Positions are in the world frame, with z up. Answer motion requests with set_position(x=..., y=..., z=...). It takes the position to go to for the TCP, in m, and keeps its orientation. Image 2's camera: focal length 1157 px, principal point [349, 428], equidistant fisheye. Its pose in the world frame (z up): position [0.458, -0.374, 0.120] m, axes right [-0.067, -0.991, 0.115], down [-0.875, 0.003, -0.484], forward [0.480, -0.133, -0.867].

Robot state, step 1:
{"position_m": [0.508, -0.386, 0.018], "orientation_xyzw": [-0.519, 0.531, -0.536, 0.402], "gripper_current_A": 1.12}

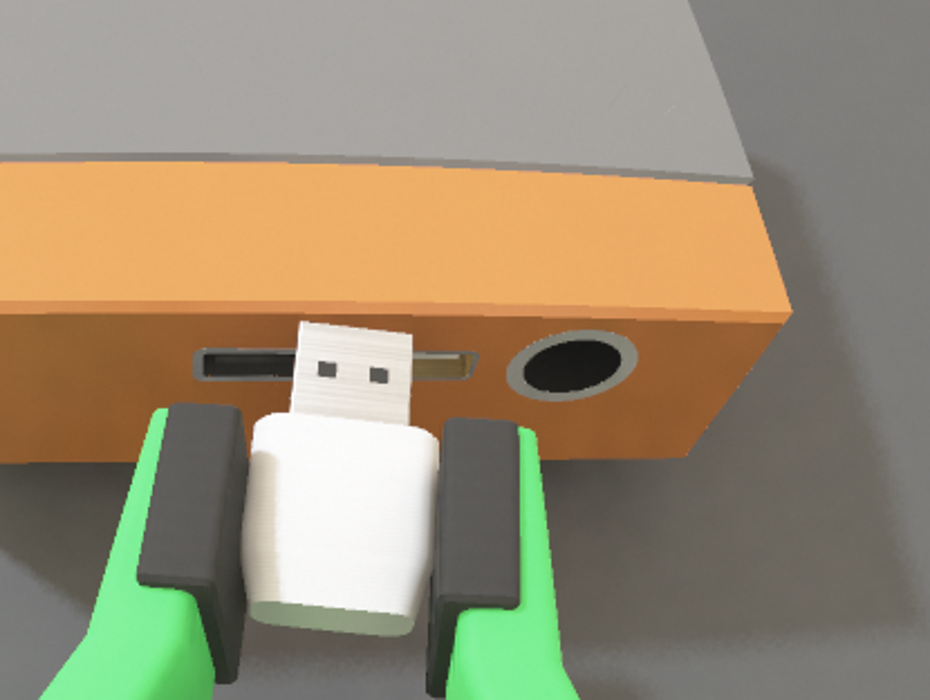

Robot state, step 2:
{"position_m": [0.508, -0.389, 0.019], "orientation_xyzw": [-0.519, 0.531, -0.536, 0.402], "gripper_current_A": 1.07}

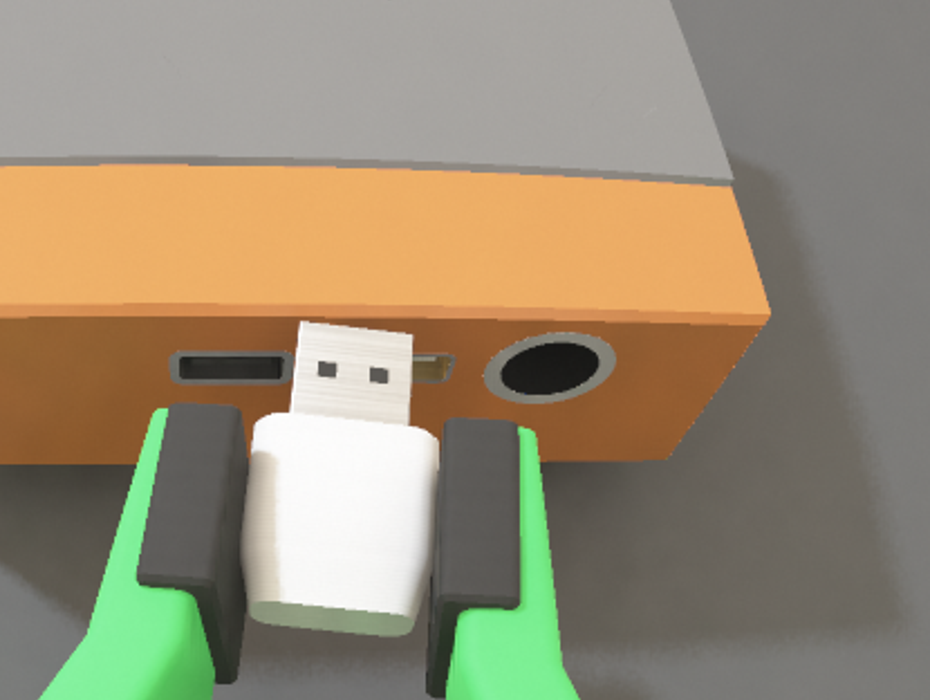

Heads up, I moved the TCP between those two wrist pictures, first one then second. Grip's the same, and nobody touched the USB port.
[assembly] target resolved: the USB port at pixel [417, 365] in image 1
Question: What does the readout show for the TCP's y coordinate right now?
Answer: -0.389 m
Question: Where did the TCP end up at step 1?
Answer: [0.508, -0.386, 0.018]
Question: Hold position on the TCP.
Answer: set_position(x=0.508, y=-0.389, z=0.019)
